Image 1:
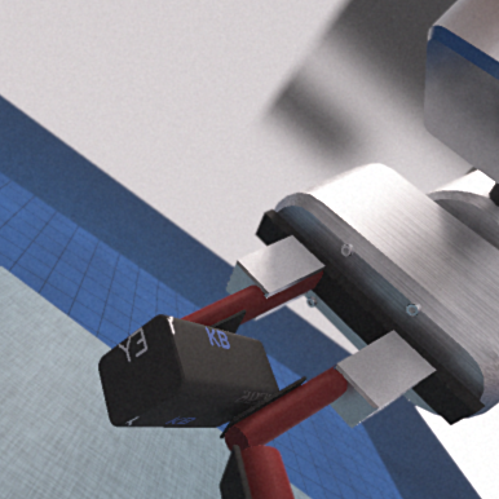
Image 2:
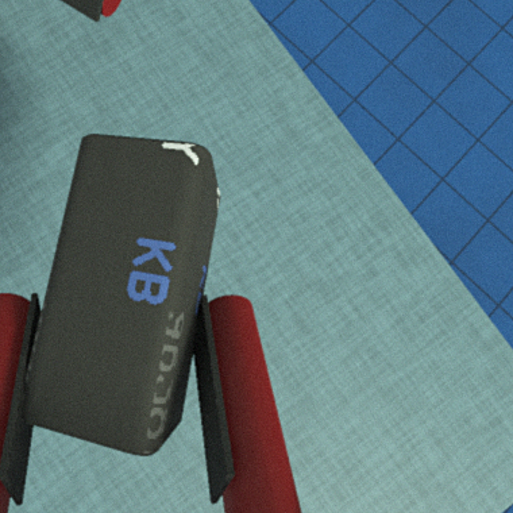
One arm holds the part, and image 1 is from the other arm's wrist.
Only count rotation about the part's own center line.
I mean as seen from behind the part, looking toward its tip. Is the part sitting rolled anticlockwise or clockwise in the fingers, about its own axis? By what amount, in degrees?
16 deg anticlockwise
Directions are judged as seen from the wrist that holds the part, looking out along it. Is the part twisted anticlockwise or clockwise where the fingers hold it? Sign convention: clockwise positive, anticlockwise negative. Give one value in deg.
-16
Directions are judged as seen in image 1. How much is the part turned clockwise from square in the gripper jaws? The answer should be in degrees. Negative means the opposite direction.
16
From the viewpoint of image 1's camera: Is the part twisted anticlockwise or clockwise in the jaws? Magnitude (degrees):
16 deg clockwise
